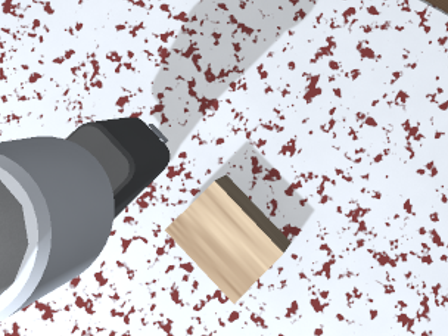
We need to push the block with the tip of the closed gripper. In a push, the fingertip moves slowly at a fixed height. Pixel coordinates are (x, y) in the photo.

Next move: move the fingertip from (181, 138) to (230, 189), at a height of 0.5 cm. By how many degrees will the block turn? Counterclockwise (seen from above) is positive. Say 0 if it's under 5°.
-6
